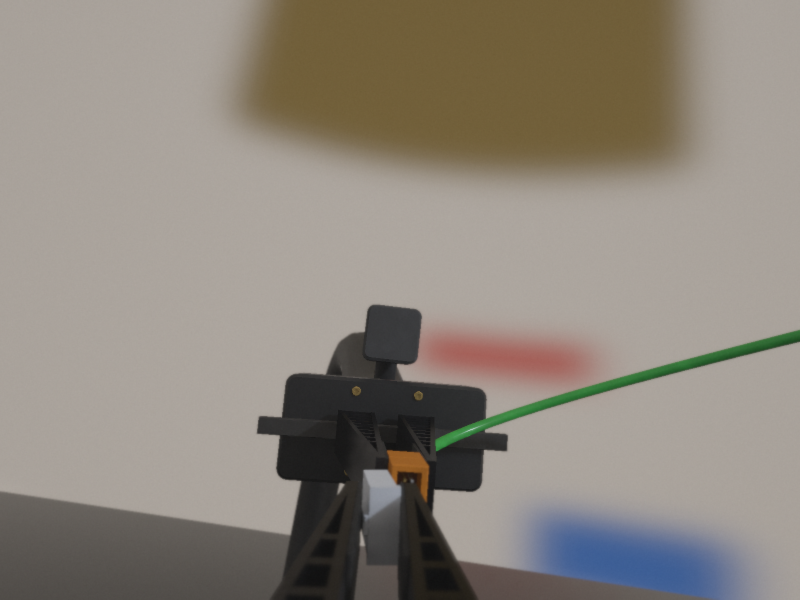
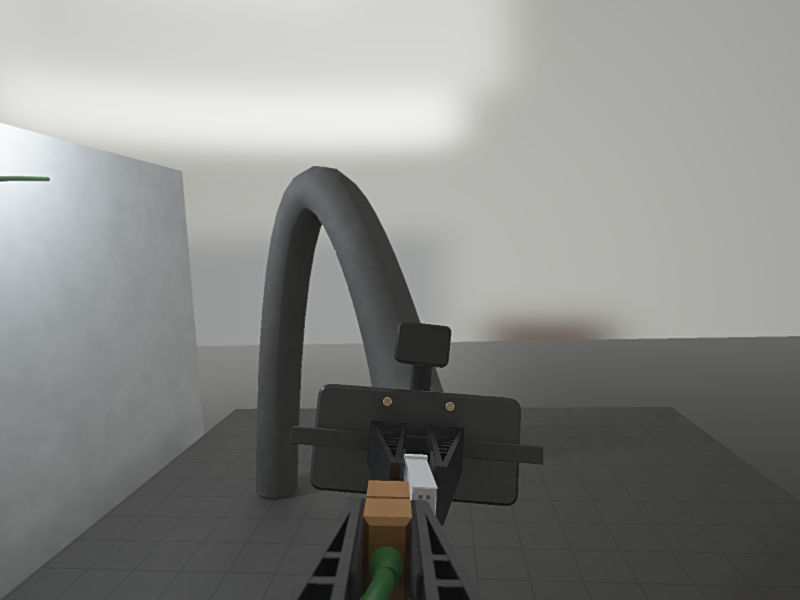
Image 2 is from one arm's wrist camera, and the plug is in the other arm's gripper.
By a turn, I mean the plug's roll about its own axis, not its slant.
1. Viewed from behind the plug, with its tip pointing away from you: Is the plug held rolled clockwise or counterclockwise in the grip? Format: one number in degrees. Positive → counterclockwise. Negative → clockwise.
0
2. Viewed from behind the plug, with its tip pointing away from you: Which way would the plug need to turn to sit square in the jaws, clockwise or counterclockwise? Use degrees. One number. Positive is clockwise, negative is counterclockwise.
0
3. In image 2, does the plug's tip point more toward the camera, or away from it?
Toward
